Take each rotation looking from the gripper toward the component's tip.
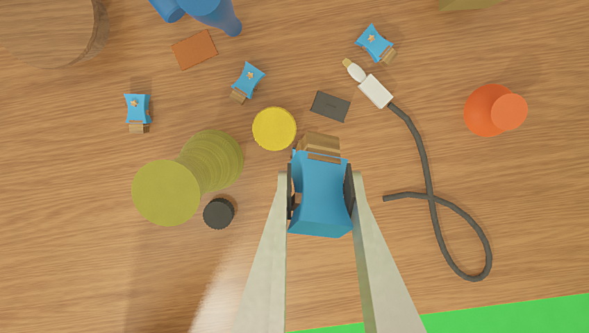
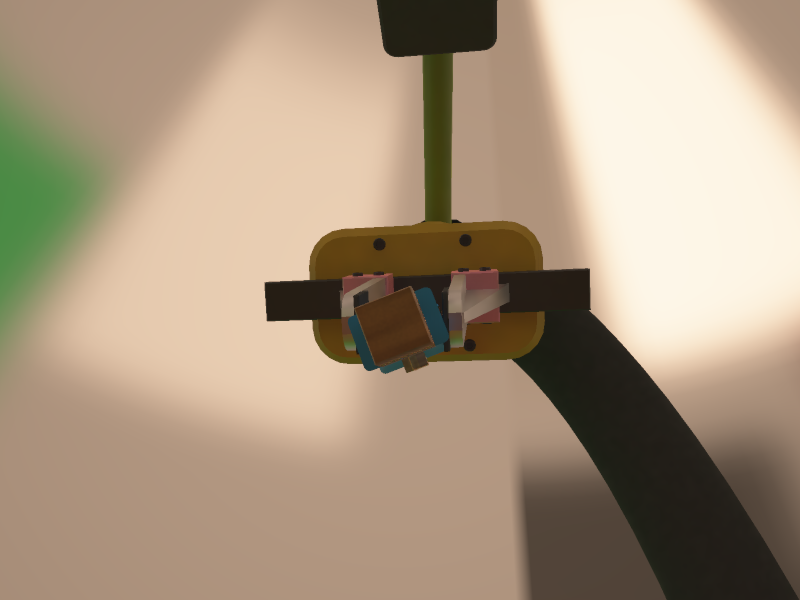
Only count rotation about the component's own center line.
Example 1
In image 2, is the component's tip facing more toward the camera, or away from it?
toward

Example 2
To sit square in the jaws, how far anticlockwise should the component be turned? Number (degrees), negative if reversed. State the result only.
20
